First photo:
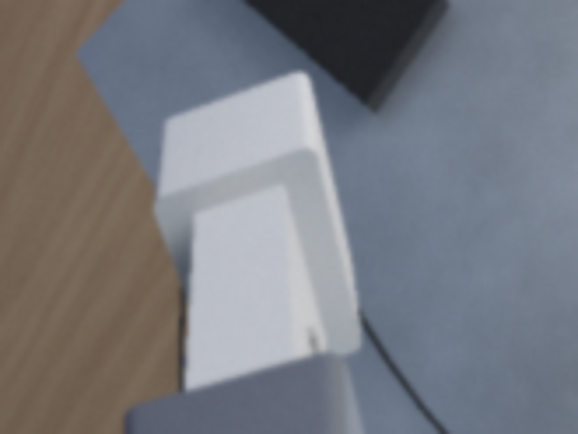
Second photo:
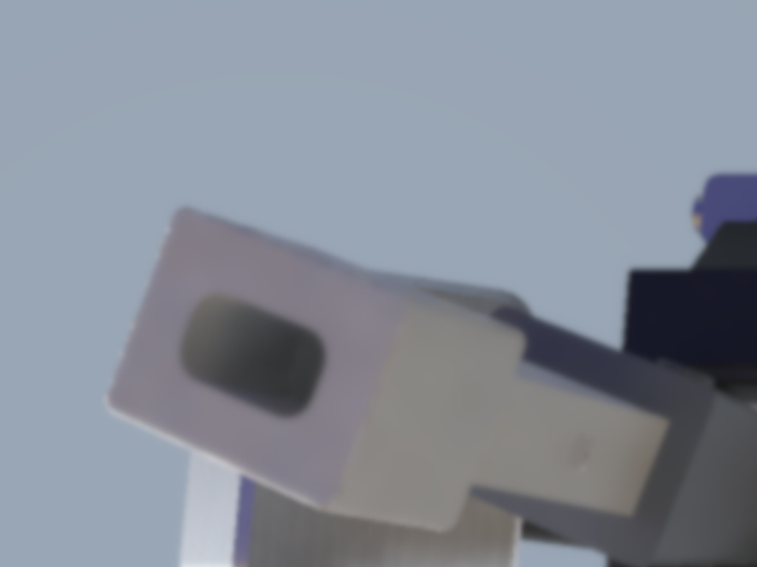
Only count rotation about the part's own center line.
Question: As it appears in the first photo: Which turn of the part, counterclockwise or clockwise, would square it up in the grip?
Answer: clockwise

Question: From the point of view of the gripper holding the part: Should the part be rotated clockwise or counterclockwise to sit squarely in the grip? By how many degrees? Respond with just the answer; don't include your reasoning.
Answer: 19 deg clockwise
